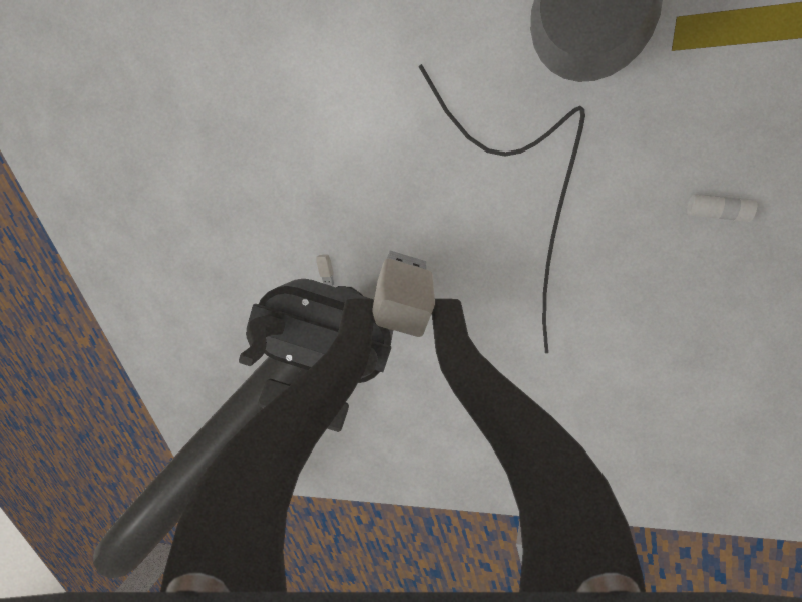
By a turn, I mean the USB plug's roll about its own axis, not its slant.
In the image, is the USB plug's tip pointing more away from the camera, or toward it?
away

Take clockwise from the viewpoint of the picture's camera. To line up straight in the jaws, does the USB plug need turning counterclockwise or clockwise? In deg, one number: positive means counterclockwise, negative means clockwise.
17

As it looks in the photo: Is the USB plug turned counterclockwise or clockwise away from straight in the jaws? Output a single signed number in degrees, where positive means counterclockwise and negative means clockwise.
-17
